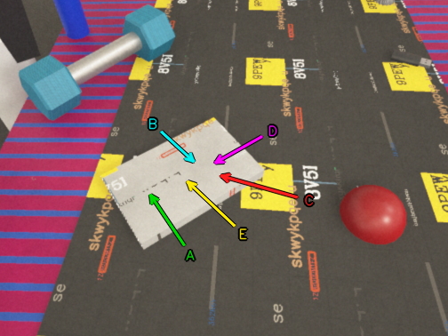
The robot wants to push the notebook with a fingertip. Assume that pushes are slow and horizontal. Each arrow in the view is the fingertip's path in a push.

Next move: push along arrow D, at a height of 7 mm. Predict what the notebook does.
It slides along with almost no turn.
